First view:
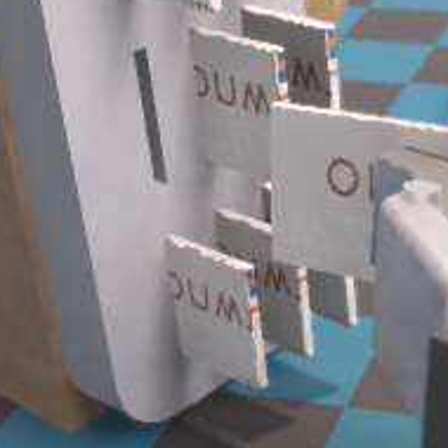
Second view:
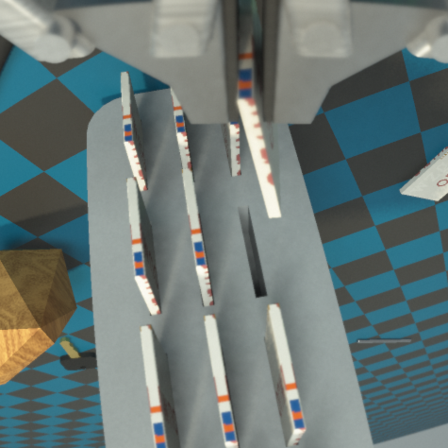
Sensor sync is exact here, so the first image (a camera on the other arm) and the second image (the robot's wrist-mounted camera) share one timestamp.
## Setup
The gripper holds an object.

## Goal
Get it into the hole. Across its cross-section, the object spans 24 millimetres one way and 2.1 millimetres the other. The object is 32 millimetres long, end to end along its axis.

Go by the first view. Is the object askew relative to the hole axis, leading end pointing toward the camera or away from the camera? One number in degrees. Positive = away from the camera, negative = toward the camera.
-7

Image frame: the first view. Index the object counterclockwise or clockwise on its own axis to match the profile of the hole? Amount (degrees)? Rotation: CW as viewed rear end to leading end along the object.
counterclockwise, 10°

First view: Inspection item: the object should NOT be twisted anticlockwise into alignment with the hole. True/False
False

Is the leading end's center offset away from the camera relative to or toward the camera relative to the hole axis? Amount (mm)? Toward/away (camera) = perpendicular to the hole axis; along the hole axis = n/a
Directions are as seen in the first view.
toward, 3 mm

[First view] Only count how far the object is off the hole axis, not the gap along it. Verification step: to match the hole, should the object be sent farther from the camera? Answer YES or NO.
YES

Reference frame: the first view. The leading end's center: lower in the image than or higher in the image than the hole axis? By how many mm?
lower, 3 mm

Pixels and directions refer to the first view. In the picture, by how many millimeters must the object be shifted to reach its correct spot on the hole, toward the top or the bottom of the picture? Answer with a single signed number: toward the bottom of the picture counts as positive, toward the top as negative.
-3 mm

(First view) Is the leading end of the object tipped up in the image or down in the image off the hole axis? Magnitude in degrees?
down, 7°
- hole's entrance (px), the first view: (151, 120)
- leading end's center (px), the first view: (273, 182)
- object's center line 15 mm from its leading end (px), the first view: (359, 198)
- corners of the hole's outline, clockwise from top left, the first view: (133, 51), (146, 46), (167, 184), (155, 190)
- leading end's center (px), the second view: (273, 161)
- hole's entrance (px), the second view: (251, 249)
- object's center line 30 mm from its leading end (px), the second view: (247, 45)
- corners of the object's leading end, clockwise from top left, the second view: (266, 112), (277, 111), (281, 217), (269, 218)
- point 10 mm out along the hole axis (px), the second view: (251, 227)
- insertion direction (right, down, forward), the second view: [0.00, 0.42, 0.91]
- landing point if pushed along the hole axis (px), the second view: (268, 243)
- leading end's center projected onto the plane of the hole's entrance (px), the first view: (132, 135)

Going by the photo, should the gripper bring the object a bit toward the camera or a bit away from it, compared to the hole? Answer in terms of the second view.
A bit toward the camera, 2 mm.
